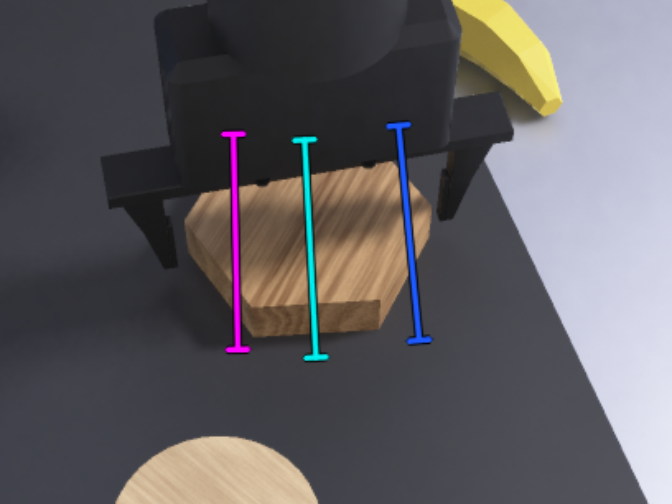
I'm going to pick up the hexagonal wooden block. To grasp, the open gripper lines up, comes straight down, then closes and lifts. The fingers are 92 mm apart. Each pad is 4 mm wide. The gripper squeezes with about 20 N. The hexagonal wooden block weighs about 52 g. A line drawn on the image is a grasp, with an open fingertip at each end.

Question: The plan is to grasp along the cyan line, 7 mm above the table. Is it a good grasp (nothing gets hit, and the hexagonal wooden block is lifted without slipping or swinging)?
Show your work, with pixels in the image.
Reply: Open fingertips: (304, 139) and (316, 357)
Way in: clear.
The fingers overlap it by 11 mm from their tips.
Width at the pads: 73 mm
Once gripped, the pads press on it head-on.
Weight: about 52 g
Center of mass: (308, 229), 3 mm horizontally from the middle of where it's gripped
The pads can hold that.
Answer: Yes
